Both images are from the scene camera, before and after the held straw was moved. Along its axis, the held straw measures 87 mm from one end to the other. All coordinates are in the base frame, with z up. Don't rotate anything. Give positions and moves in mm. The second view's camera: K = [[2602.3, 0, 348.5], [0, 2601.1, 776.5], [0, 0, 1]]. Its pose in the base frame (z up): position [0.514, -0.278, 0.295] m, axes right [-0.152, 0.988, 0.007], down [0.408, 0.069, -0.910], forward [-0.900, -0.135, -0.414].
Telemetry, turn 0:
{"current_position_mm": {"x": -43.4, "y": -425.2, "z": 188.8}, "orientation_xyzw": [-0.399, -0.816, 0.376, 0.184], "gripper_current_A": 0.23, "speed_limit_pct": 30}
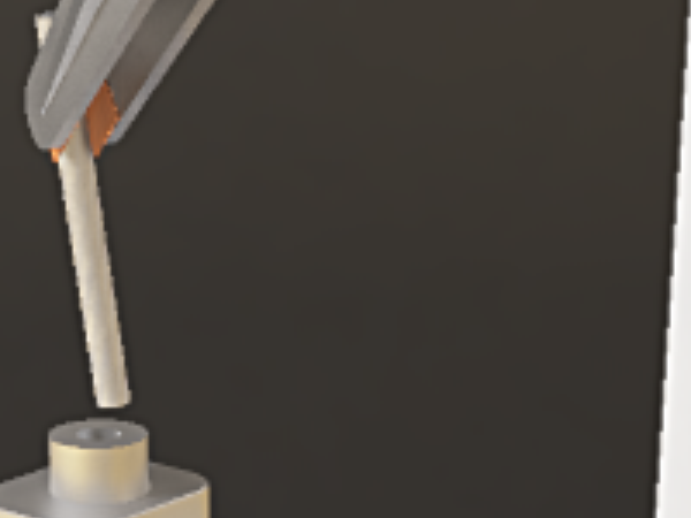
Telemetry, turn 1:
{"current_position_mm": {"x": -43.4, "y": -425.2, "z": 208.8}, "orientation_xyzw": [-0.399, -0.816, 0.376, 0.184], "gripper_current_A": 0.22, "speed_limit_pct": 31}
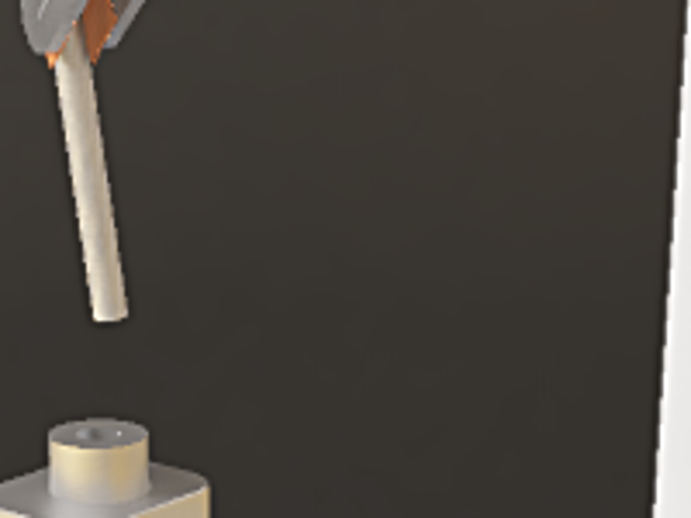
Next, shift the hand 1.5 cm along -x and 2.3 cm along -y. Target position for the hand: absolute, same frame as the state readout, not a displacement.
{"x": -58.4, "y": -448.2, "z": 208.8}
